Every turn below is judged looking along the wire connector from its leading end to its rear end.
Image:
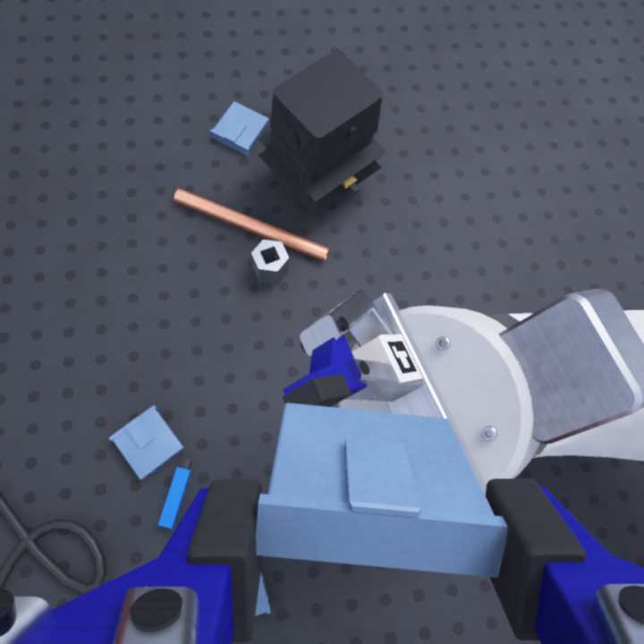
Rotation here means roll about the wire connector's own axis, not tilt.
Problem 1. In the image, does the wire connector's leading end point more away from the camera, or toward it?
away
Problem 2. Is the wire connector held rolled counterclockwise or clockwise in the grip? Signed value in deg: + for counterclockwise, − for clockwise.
+5.3
